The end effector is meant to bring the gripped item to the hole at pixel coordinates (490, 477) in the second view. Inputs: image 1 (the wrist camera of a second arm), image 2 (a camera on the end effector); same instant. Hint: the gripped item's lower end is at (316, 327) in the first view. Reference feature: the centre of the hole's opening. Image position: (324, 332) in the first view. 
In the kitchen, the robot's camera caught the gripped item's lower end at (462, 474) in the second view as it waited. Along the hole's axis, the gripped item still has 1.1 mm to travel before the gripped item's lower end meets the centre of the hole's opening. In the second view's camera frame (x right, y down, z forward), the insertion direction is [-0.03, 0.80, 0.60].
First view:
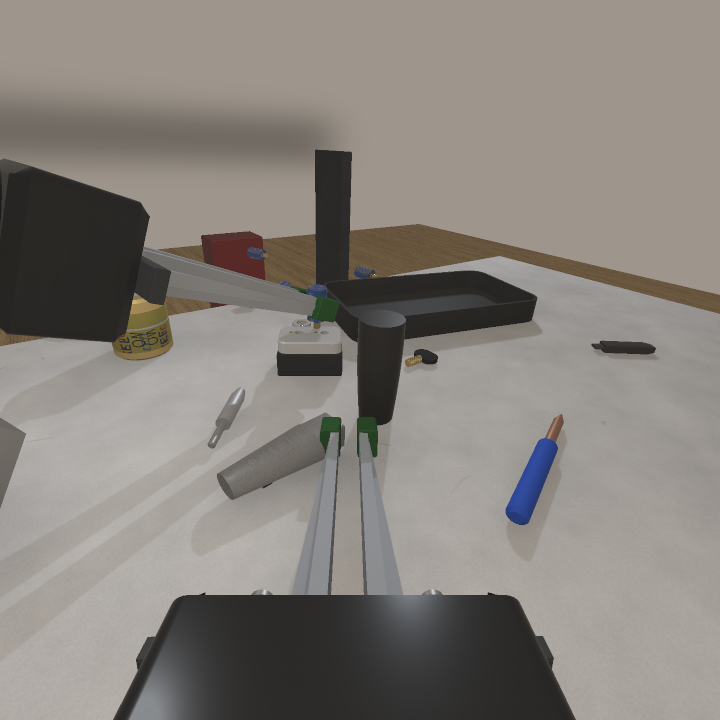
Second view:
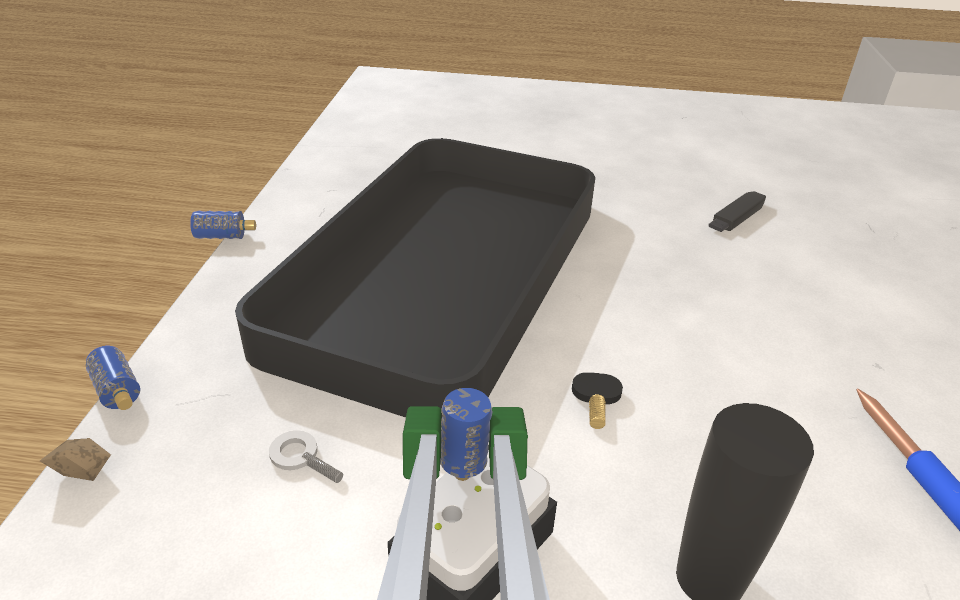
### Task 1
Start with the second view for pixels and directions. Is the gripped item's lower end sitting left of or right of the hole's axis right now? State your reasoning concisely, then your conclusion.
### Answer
Bottom at (462, 474), hole at (490, 477)
Gap along the axis ≈ 1.1 mm
Pushed straight in, it lands at (462, 476)
Its miss has a component of 28.2 px left
Scale that way ≈ 3.4 px/mm
Offset = 28.2 / 3.4 = 8.3 mm
Final answer: left

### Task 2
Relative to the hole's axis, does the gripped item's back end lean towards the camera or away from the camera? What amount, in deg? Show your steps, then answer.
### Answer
Bottom at (462, 474)
20 mm back along its center line: (465, 427)
If it were straight, that would be at (463, 426)
The difference has a component of 0.5 px towards the camera
At about 2.67 px/mm, that's 0.5 / 2.67 = 0.2 mm
Its back end leans asin(0.2 / 20) = 1° that way, so its bottom points away from the camera
Final answer: towards, 1°

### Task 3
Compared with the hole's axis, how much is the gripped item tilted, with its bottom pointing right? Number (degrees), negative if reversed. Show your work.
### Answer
Bottom at (462, 474)
20 mm back along its center line: (465, 427)
If it were straight, that would be at (463, 426)
The difference has a component of 2.5 px right
At about 3.61 px/mm, that's 2.5 / 3.61 = 0.7 mm
Its back end leans asin(0.7 / 20) = 2° that way, so its bottom points left
Final answer: -2
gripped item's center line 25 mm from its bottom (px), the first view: (317, 293)
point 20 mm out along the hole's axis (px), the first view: (324, 305)
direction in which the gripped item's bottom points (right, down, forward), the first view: [-0.05, 0.87, 0.49]
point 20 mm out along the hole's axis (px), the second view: (493, 430)
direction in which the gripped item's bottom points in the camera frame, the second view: [-0.06, 0.79, 0.61]
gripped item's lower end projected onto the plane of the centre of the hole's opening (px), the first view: (316, 328)
